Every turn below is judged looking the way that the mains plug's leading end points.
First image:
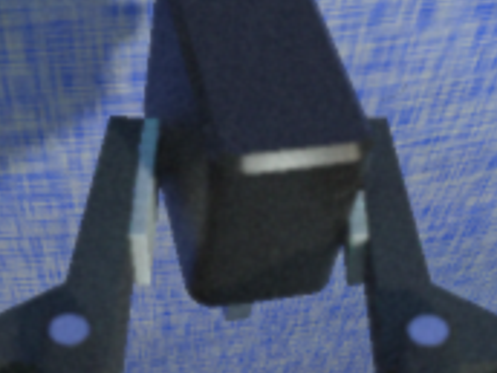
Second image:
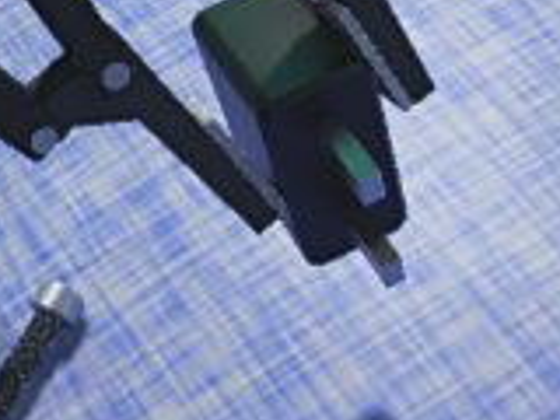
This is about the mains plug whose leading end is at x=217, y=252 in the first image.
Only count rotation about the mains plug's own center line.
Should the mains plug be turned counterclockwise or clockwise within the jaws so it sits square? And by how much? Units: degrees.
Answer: 14° clockwise
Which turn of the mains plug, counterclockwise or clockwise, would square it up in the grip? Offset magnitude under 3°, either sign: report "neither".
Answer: clockwise
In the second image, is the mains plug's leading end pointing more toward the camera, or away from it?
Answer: toward
